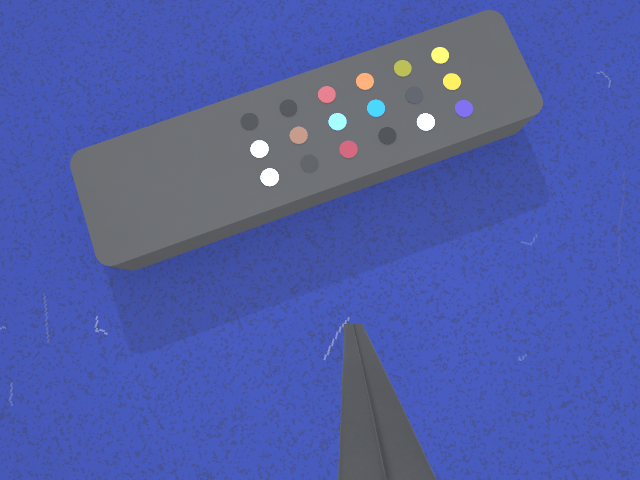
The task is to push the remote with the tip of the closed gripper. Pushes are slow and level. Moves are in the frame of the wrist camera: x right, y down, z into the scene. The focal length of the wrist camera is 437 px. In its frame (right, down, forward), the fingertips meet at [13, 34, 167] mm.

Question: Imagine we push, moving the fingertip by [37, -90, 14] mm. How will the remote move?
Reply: It slides, and turns counterclockwise by about 15° (seen from above).

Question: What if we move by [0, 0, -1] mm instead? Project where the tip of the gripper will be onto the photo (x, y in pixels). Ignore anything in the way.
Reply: [353, 329]

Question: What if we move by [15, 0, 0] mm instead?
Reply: [393, 329]
